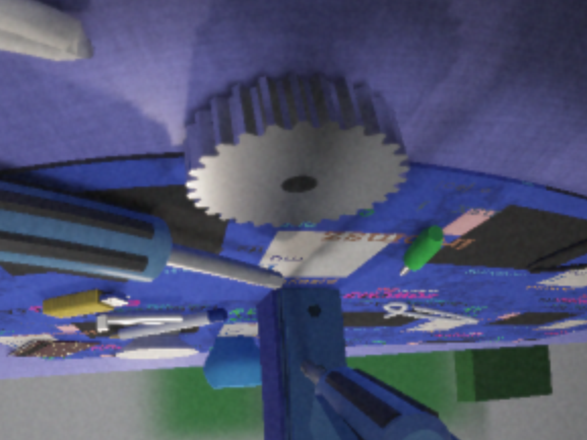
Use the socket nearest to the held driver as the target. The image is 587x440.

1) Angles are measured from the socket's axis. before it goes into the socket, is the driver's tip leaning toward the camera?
no
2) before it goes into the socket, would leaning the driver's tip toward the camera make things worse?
no
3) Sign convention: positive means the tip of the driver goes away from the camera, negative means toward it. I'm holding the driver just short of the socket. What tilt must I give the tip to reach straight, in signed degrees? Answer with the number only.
-11
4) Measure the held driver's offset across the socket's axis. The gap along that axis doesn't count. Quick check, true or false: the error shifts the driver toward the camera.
True
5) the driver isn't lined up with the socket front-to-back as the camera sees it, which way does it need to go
back, away from the camera
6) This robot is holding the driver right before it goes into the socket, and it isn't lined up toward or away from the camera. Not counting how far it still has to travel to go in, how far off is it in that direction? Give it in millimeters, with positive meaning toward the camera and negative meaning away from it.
+6.7 mm
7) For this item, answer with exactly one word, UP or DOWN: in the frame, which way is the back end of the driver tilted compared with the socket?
DOWN
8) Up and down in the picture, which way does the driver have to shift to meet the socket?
Down
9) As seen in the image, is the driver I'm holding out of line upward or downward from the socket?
upward
